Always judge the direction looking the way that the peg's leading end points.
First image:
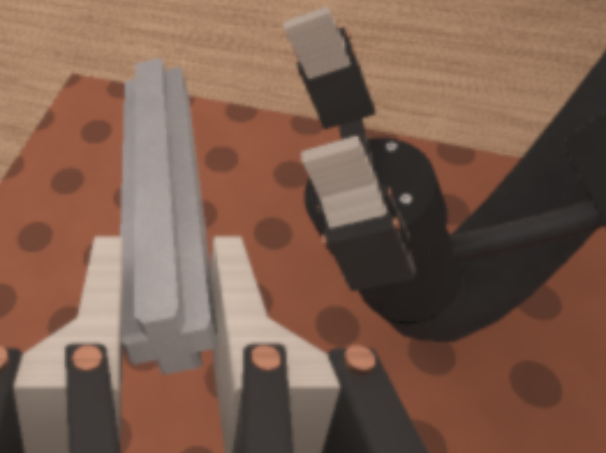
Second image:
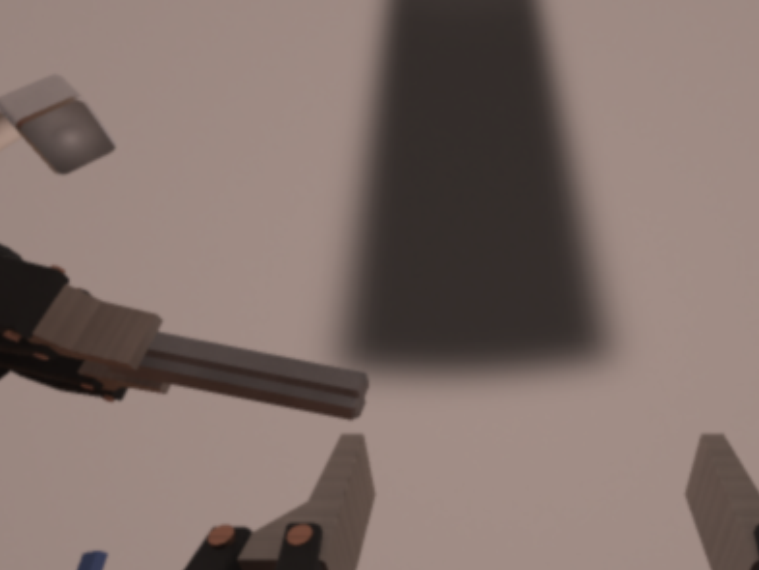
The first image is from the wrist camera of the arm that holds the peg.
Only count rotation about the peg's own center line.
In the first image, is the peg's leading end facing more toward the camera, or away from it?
Away
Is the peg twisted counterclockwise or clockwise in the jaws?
Counterclockwise
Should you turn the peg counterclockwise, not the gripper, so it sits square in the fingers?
No
